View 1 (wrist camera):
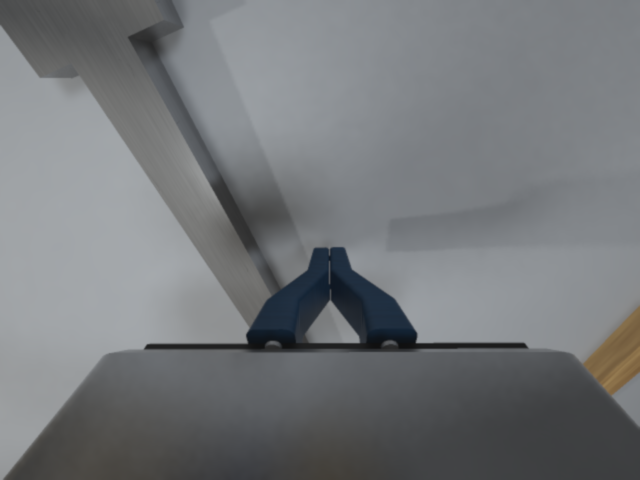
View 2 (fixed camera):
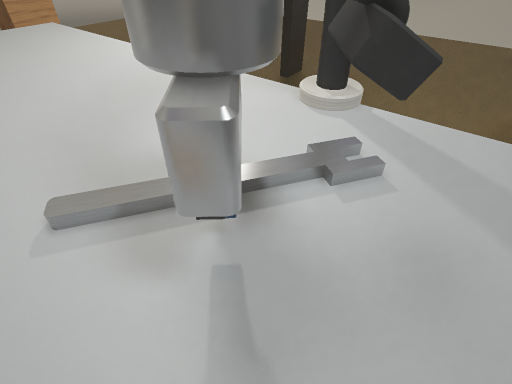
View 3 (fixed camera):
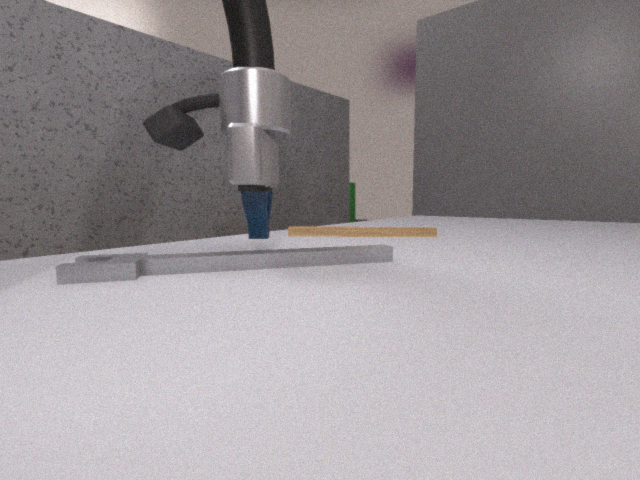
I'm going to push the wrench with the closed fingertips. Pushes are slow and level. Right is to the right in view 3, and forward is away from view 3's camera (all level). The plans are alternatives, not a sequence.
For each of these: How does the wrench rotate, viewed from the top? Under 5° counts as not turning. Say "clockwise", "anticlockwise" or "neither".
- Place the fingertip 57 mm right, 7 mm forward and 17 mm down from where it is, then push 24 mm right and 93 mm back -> clockwise
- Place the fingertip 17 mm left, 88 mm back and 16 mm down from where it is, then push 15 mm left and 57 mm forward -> clockwise
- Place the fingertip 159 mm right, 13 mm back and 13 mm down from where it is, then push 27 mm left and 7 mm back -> neither
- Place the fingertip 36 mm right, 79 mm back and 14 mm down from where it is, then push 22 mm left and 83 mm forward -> anticlockwise
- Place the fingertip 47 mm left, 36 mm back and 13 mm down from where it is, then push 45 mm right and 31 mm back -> neither
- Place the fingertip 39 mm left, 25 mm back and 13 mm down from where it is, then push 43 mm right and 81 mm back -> anticlockwise
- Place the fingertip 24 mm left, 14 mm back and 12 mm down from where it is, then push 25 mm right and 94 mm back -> clockwise
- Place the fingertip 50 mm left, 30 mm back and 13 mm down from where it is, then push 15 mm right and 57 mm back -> anticlockwise
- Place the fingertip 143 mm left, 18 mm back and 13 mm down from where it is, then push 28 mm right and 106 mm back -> anticlockwise
